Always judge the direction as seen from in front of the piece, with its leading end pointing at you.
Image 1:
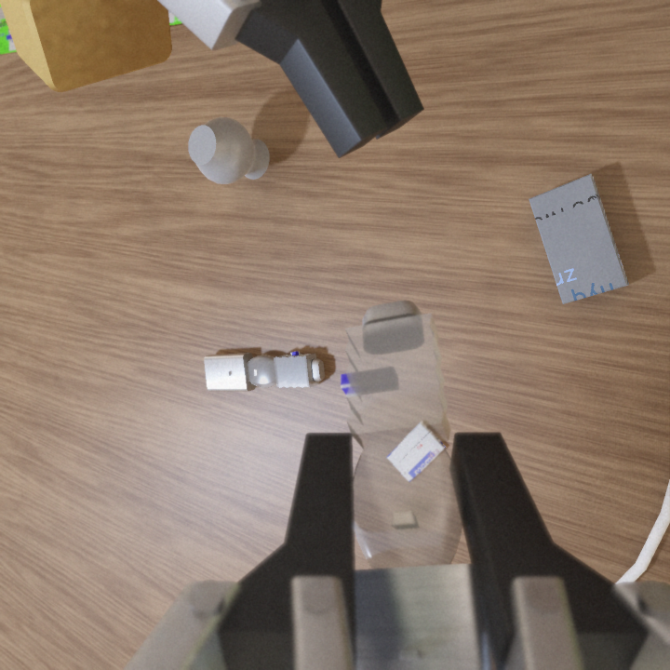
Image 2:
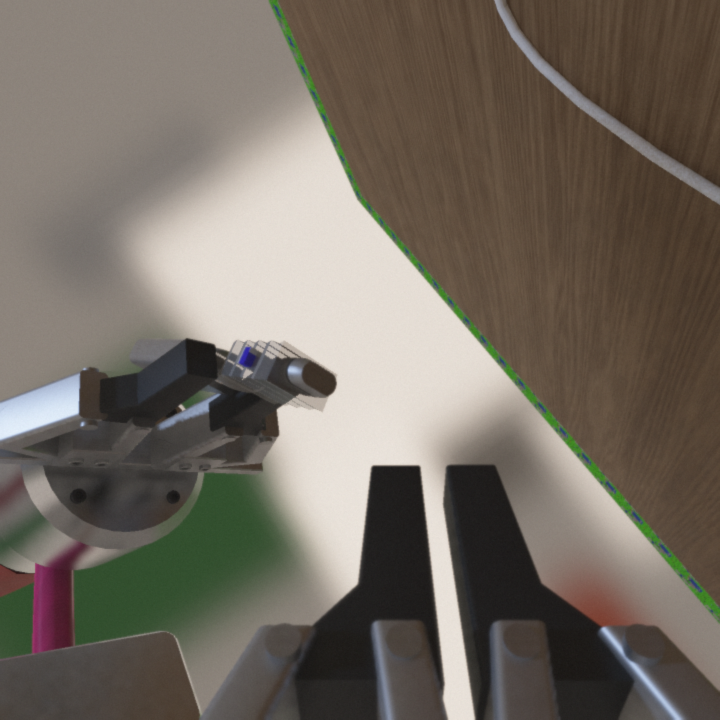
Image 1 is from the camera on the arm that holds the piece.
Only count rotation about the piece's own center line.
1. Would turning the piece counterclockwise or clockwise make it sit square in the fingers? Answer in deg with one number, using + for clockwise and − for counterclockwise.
-16.8
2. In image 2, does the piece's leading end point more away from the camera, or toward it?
Toward
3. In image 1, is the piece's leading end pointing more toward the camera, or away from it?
Away
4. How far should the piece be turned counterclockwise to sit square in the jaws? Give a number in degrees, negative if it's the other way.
16.8
